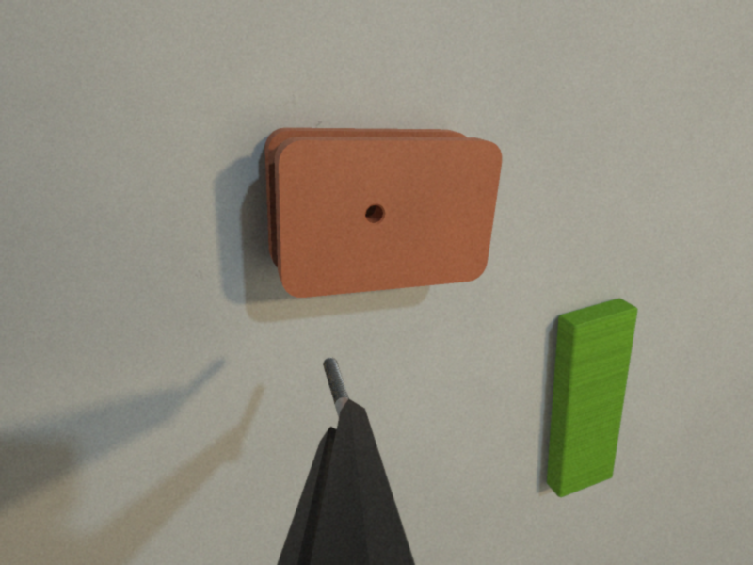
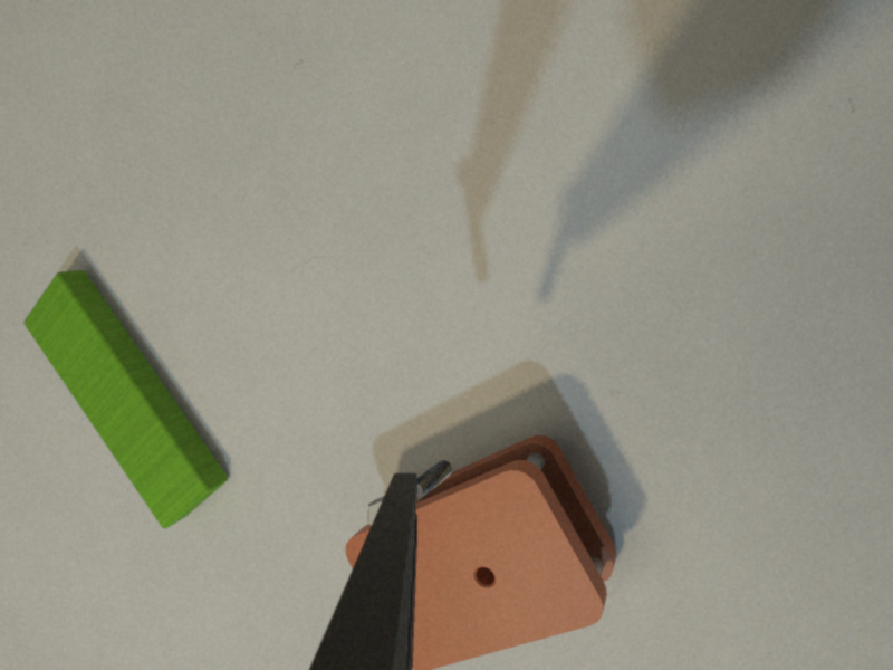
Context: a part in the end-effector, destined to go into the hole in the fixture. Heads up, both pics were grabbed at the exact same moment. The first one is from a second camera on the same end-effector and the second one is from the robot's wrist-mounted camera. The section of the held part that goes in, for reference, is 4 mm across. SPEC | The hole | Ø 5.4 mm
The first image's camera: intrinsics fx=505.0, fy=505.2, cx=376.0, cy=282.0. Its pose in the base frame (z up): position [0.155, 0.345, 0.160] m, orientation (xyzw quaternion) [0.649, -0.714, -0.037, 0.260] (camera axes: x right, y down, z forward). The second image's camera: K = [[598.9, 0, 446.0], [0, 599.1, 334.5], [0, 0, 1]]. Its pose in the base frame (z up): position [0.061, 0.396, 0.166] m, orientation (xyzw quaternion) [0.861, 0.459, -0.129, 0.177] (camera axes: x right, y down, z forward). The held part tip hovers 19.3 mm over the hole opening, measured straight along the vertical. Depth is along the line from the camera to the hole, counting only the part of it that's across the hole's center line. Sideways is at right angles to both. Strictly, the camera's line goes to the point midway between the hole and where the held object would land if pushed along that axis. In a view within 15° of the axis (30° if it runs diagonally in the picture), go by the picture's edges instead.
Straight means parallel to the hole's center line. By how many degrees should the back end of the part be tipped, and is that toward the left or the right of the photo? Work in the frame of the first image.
3°, toward the right.
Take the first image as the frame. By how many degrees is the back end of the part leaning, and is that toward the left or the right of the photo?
3°, toward the left.
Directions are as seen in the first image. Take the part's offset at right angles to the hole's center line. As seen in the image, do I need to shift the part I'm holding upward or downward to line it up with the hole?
upward
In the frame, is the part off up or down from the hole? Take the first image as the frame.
down
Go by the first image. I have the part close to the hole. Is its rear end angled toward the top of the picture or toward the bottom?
Bottom
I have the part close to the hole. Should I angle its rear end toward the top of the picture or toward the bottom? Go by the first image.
Top
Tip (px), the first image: (329, 362)
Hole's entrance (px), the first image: (374, 214)
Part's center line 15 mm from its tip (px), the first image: (341, 399)
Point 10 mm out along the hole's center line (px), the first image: (386, 224)
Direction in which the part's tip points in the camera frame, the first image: [-0.26, -0.46, 0.85]
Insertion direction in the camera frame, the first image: [-0.32, -0.39, 0.86]
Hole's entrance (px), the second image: (484, 577)
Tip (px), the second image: (444, 467)
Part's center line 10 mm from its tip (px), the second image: (427, 481)
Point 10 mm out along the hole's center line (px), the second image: (472, 598)
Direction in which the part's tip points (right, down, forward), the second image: [0.38, -0.09, 0.92]
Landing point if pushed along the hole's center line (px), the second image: (473, 439)
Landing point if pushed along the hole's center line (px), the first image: (314, 329)
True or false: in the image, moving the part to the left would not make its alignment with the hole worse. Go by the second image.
False
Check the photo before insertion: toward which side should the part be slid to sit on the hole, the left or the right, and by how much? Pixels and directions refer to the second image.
The right, 23.7 mm
